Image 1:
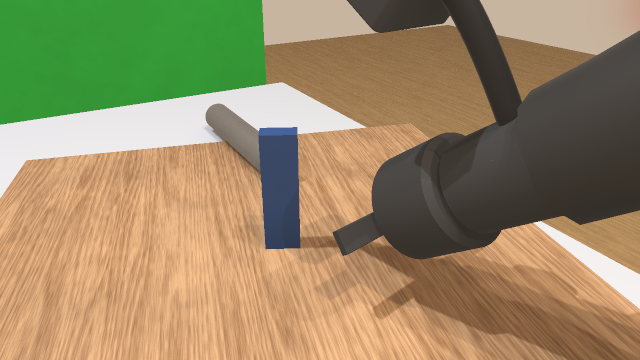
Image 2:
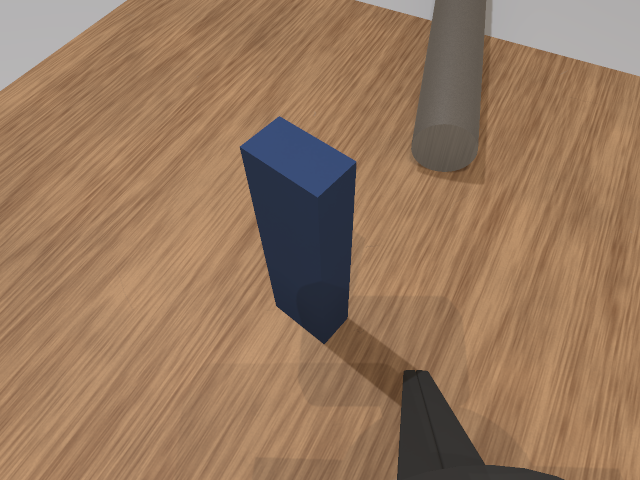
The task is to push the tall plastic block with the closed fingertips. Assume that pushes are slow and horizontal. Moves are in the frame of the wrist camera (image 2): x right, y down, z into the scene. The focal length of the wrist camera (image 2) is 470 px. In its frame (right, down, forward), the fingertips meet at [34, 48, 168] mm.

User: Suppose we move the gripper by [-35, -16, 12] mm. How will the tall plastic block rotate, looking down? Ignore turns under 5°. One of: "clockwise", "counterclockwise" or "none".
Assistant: clockwise
